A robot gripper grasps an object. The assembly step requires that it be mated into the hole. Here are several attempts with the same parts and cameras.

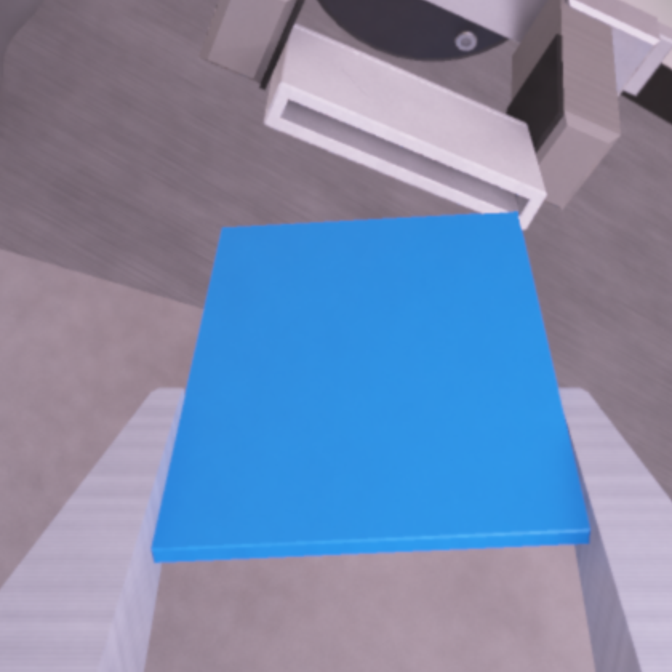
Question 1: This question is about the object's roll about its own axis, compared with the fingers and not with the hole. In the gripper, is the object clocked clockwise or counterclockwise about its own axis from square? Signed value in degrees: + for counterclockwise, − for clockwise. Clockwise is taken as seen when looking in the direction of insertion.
3.6
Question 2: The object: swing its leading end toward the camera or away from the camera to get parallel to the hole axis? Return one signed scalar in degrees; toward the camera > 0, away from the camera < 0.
0.0
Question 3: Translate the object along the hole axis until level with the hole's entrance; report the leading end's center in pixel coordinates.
(369, 145)
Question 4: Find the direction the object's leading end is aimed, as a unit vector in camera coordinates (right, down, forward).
[0.00, -0.58, 0.82]
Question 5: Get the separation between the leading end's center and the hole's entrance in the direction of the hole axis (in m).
0.027 m

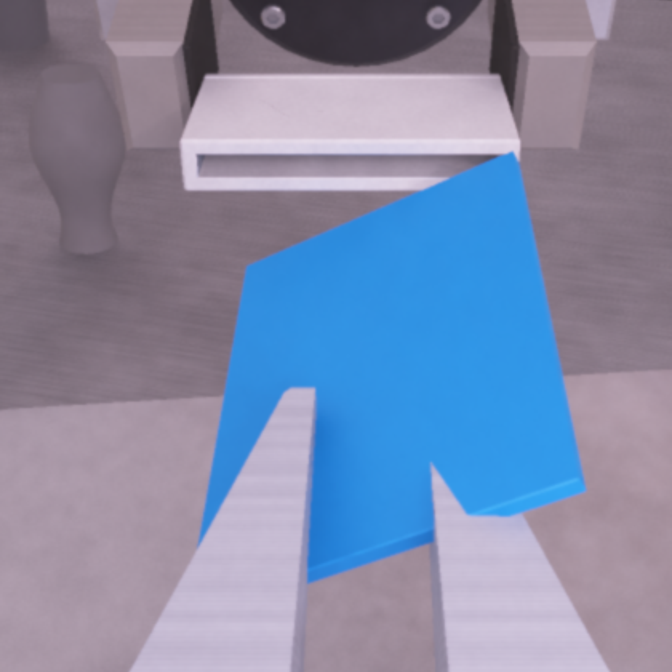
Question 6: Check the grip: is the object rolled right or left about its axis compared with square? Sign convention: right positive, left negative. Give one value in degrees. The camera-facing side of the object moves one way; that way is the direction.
-26.9
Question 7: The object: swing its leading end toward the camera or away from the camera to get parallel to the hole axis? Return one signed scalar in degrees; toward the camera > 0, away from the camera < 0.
-5.2
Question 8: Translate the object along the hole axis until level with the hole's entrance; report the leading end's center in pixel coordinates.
(377, 202)
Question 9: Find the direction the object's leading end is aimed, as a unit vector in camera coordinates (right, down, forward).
[0.01, -0.61, 0.79]
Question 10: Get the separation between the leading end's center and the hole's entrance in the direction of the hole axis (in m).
0.004 m

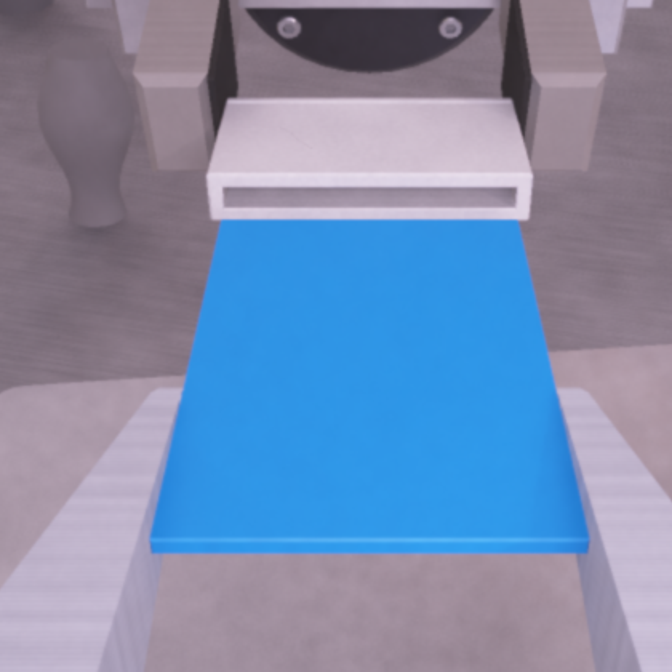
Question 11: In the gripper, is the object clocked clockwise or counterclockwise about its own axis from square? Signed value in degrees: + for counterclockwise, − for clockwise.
0.0
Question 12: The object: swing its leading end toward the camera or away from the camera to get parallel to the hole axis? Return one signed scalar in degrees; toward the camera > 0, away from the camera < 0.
0.0
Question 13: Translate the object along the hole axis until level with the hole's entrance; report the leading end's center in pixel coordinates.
(369, 198)
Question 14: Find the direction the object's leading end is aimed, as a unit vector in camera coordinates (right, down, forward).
[0.00, -0.58, 0.82]
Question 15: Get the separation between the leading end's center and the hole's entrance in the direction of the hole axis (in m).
0.008 m

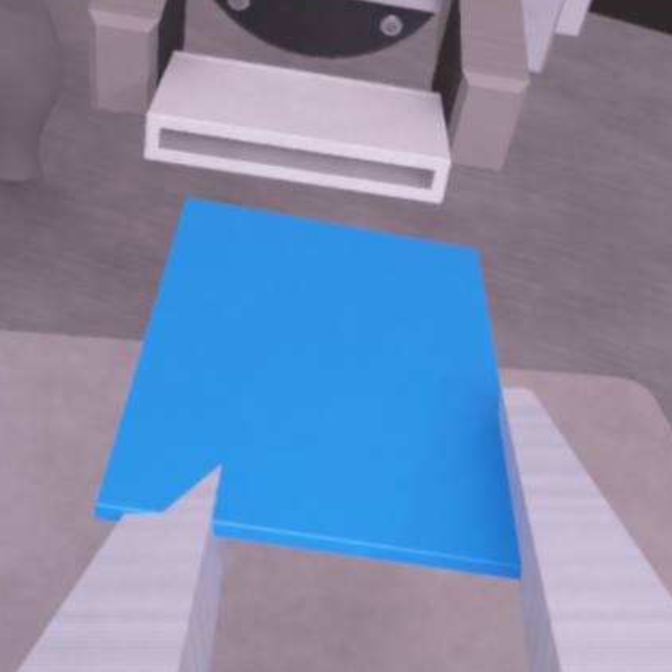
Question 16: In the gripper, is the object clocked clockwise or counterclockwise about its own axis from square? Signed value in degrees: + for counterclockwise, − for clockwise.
-11.6
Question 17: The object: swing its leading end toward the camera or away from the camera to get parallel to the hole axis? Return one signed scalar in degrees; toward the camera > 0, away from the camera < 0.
0.0
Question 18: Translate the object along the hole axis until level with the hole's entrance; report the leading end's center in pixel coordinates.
(336, 166)
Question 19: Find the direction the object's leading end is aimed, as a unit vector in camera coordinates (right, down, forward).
[0.00, -0.56, 0.83]
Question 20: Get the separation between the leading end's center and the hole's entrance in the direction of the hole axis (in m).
0.021 m

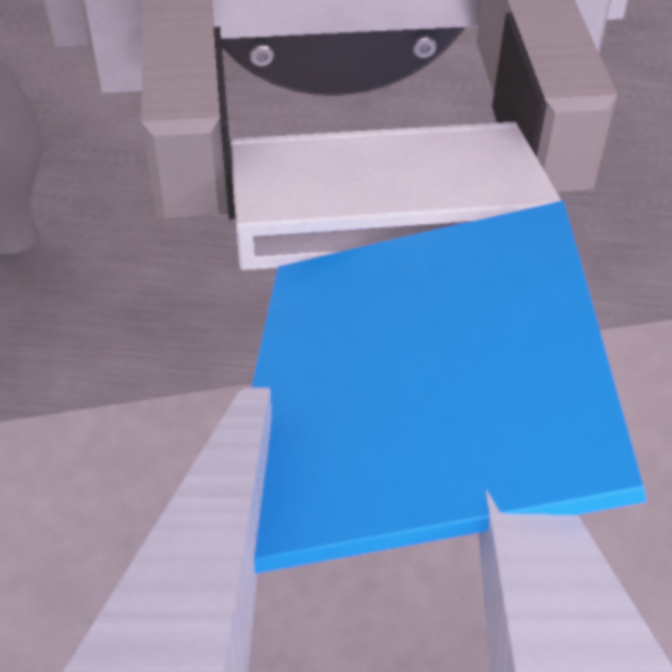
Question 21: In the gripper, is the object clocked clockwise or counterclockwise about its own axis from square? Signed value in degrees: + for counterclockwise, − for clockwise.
15.4
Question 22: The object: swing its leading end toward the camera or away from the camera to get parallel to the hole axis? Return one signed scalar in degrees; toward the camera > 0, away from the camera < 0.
6.8
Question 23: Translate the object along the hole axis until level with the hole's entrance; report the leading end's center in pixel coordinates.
(415, 227)
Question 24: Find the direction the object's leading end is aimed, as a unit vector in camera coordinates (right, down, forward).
[0.03, -0.53, 0.85]
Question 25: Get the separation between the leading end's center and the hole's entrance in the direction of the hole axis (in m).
0.003 m

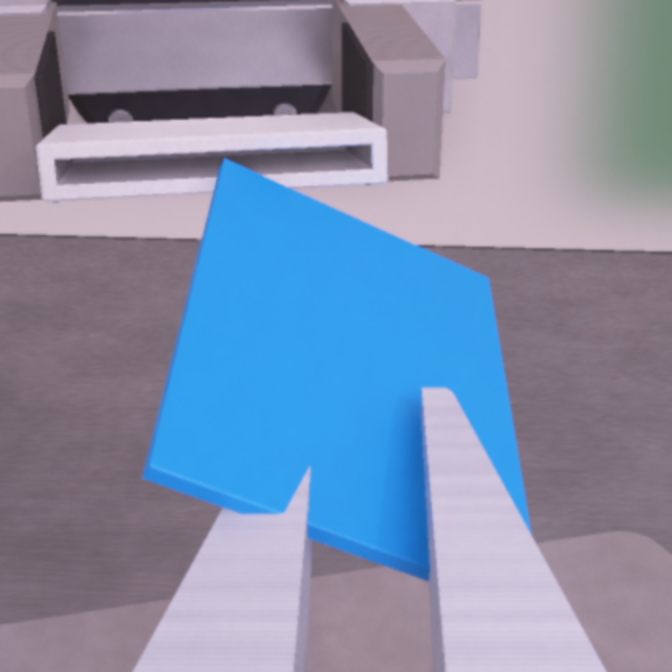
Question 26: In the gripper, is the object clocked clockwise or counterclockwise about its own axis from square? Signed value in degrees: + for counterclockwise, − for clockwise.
-27.3
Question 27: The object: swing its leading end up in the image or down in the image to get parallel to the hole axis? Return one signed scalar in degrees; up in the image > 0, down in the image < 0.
-19.0
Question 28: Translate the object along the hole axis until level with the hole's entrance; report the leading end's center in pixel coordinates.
(356, 223)
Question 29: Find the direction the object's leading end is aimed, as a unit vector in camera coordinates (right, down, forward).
[0.00, -0.58, 0.82]
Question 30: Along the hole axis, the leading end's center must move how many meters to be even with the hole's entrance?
Hard to tell from nearly end-on: probably 0.000 to 0.016 m. A side view would help.

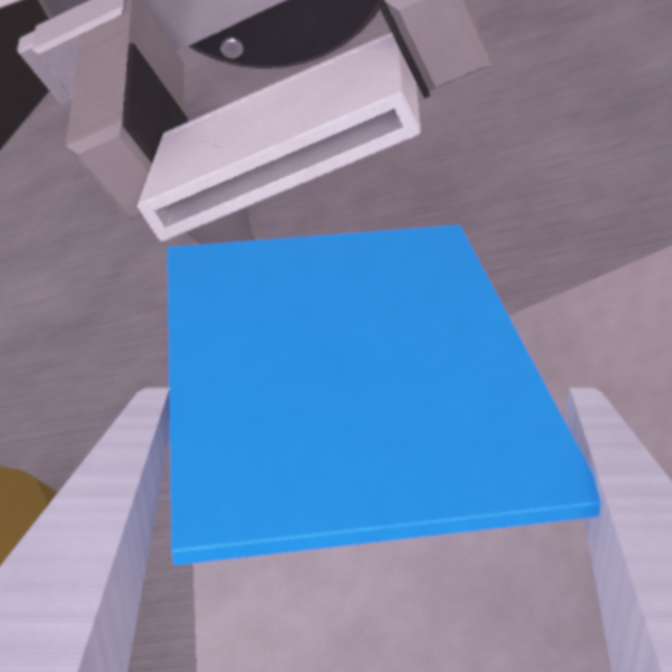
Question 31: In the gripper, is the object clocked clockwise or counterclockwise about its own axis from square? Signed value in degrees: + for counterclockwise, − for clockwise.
0.3
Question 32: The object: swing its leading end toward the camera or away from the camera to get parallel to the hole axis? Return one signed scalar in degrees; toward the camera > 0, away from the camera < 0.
4.8
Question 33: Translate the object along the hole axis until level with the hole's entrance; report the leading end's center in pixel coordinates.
(322, 166)
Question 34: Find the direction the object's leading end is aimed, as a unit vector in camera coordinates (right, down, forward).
[-0.16, -0.52, 0.84]
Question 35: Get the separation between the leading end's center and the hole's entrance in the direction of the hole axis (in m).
0.025 m

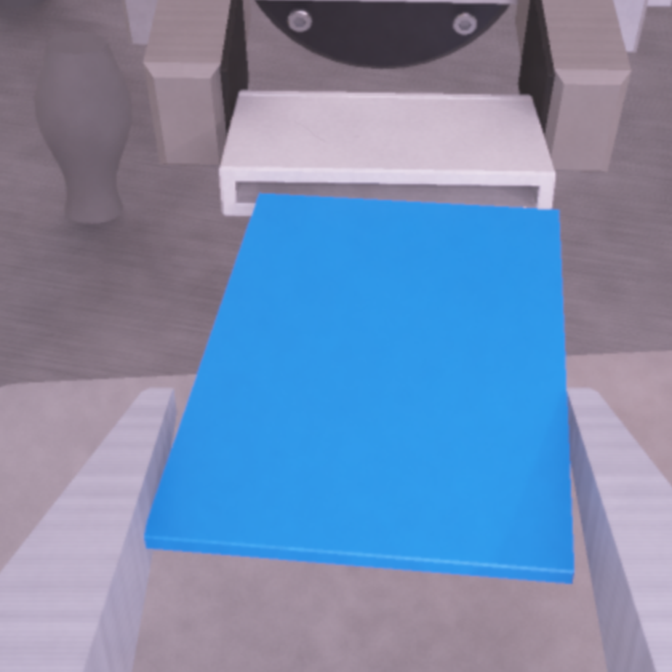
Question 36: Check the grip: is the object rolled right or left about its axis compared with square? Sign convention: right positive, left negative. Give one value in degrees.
-0.3
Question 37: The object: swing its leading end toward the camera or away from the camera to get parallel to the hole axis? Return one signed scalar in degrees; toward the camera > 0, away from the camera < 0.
-4.5
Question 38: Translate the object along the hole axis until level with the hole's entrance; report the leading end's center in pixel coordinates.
(406, 192)
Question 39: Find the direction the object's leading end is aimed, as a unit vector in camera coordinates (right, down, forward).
[0.11, -0.64, 0.76]
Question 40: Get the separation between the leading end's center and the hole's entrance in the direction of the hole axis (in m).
0.004 m
